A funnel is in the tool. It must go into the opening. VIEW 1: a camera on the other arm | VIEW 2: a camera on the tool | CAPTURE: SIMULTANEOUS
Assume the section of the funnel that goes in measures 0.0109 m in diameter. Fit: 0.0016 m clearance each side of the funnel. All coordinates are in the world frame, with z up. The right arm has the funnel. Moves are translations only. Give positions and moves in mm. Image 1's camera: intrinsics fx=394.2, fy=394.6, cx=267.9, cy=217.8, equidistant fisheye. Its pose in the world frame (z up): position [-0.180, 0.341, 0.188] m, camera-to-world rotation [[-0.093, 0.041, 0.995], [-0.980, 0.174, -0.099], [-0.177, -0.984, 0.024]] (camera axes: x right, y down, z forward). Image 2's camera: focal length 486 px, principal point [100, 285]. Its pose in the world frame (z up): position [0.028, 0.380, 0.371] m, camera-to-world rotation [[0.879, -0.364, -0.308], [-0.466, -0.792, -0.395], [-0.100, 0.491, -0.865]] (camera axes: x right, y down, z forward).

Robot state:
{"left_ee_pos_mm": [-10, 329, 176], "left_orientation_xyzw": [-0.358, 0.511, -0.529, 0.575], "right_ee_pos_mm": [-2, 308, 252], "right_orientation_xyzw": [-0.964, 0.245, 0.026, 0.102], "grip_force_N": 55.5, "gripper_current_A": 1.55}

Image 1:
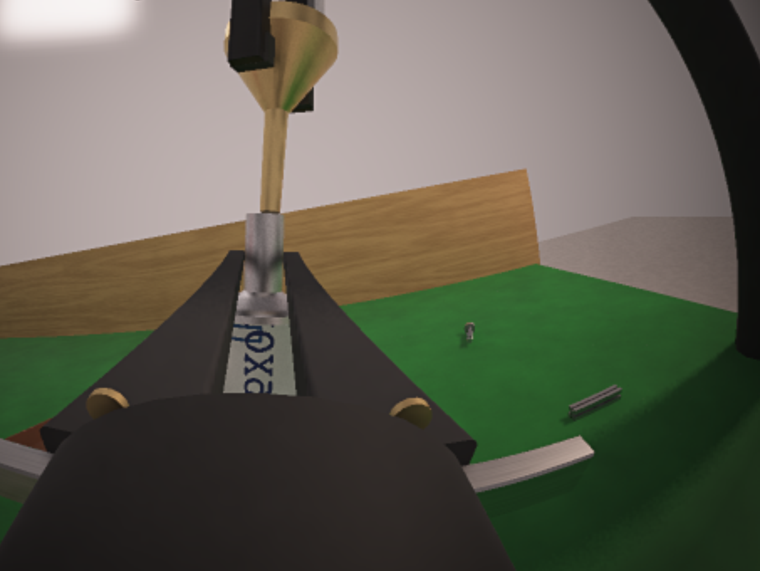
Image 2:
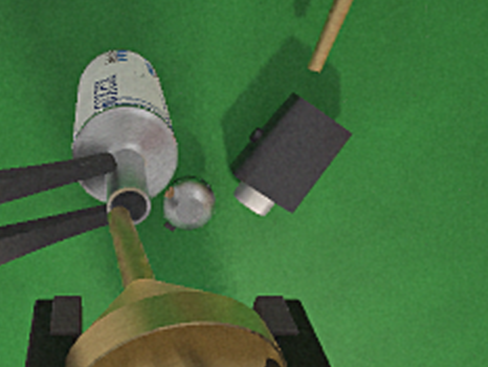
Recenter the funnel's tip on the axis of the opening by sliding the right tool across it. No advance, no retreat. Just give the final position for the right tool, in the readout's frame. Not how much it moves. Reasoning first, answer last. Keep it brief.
Now at [-2, 308, 252]
Move by [5, 1, 0]
x: -2 + 5 = 3
y: 308 + 1 = 309
z: 252 + 0 = 252
Final answer: [3, 309, 252]

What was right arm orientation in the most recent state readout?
[-0.964, 0.245, 0.026, 0.102]
